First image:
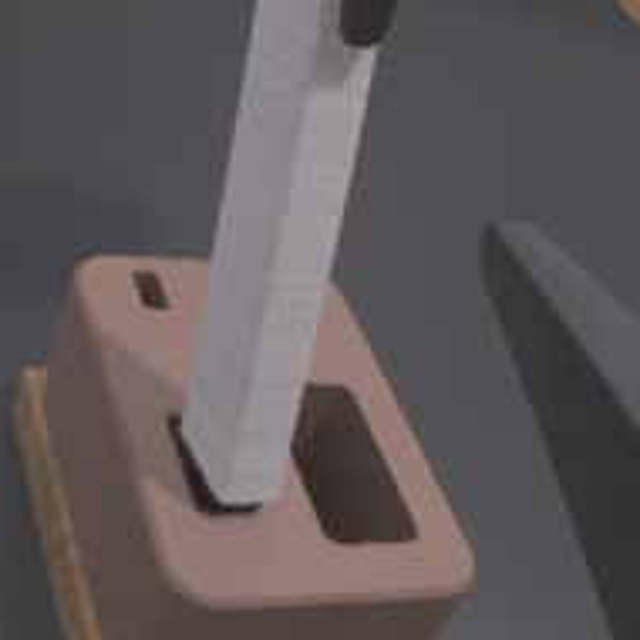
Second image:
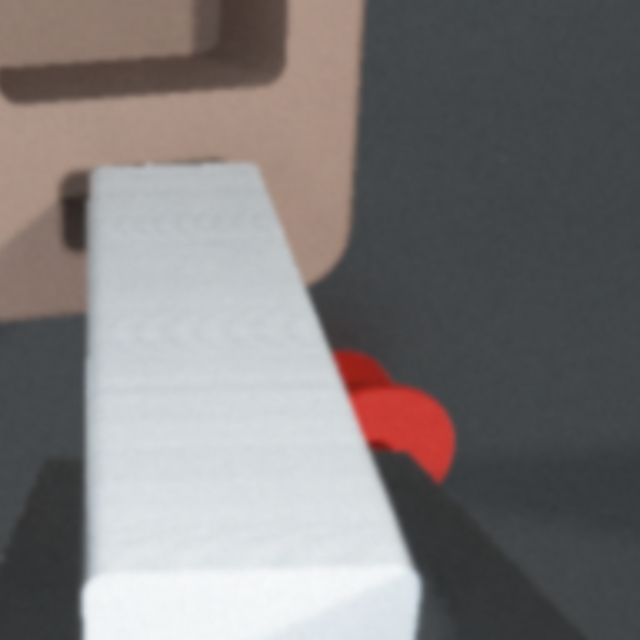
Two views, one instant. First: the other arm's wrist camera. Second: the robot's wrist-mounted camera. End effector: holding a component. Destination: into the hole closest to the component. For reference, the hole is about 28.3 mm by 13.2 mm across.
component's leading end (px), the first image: (227, 462)
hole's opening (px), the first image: (212, 460)
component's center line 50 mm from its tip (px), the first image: (273, 240)
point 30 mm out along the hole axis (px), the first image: (254, 352)
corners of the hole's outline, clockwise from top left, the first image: (165, 411), (223, 412), (260, 510), (199, 511)
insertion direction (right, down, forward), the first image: [-0.22, 0.77, 0.59]
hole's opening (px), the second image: (146, 208)
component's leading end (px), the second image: (174, 203)
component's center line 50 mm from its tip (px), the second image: (194, 319)
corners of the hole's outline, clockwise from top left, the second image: (62, 176), (227, 162), (226, 239), (65, 254)
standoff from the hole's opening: 3 mm
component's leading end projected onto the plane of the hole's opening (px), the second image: (169, 198)
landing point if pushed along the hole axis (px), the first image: (223, 474)

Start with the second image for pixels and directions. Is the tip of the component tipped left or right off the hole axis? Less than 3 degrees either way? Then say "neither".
right

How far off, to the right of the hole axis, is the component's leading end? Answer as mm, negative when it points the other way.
4

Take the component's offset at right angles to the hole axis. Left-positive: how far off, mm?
-4 mm

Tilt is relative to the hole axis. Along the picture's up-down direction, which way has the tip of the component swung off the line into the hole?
Upward

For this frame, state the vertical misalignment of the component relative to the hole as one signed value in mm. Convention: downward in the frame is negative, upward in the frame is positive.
+1 mm

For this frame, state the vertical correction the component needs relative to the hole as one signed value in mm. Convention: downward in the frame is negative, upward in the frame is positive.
-1 mm

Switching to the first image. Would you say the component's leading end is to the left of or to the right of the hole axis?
right

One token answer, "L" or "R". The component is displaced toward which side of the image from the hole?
R

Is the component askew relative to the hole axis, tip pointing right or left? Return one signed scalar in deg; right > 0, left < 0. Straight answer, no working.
8.6
